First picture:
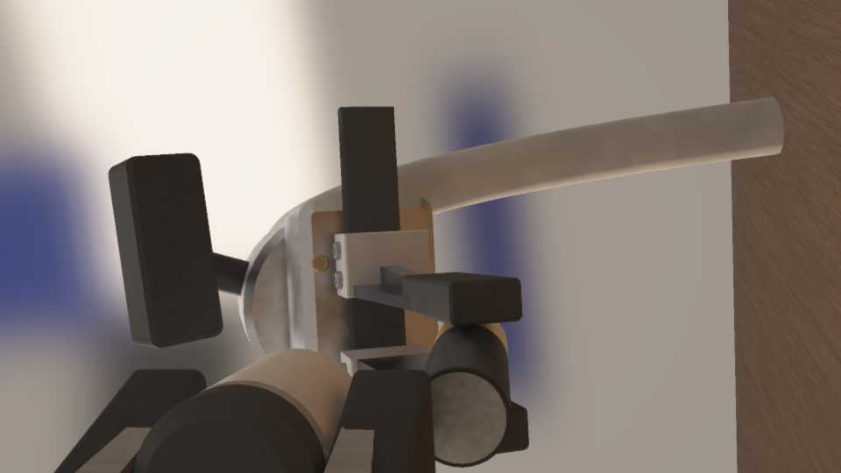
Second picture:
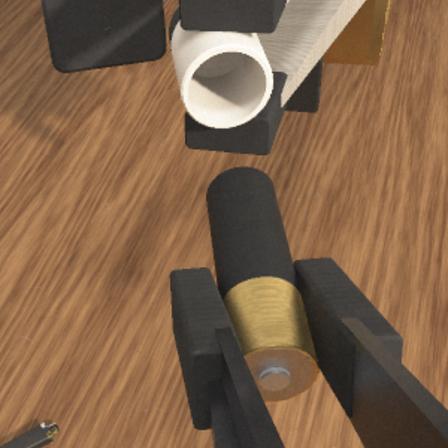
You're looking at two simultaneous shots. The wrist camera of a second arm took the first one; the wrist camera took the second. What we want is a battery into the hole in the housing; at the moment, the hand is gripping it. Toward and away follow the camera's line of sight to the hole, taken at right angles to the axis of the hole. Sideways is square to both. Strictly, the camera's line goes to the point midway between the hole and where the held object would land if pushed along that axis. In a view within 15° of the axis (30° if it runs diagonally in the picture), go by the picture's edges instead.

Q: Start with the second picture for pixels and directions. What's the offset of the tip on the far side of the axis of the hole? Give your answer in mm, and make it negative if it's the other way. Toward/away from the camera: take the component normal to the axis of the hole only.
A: 20.8
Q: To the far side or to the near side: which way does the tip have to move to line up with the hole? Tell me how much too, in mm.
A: near side, 20.8 mm
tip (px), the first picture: [459, 418]
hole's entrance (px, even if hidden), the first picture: [298, 416]
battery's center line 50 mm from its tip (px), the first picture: [471, 344]
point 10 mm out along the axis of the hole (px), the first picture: [315, 399]
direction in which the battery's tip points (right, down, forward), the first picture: [-0.10, 0.06, -0.99]
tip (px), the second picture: [239, 194]
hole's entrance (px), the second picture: [227, 89]
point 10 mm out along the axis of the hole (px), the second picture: [234, 114]
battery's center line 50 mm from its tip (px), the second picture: [274, 375]
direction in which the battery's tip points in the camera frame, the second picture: [0.03, -0.68, 0.73]
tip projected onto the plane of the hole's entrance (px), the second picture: [234, 176]
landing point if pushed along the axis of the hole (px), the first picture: [457, 430]
